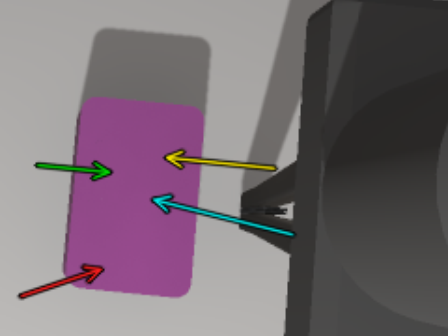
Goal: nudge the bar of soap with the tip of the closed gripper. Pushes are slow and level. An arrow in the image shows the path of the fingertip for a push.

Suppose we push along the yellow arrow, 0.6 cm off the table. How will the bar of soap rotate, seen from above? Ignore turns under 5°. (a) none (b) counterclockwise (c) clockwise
b

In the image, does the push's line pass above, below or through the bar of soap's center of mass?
Above it

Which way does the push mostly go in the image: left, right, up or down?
left

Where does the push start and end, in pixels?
From (274, 168) to (167, 157)
